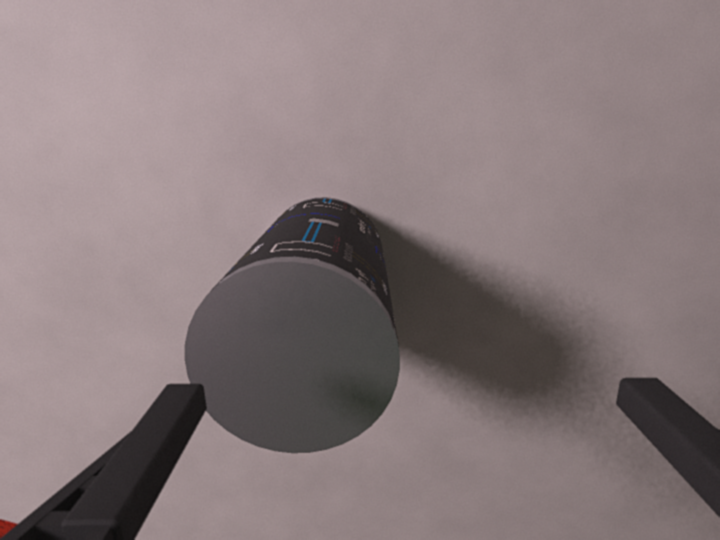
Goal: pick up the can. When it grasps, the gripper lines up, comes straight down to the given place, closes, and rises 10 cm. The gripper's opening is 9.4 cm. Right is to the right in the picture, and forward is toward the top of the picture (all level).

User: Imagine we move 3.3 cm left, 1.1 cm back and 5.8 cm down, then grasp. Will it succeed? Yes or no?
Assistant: Yes

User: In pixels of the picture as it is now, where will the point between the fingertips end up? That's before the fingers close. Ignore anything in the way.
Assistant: [302, 328]

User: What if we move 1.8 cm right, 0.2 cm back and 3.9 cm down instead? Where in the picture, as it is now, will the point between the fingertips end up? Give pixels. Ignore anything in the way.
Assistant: [454, 329]

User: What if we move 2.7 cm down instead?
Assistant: [400, 340]

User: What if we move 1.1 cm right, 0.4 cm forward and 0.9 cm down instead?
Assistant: [453, 360]
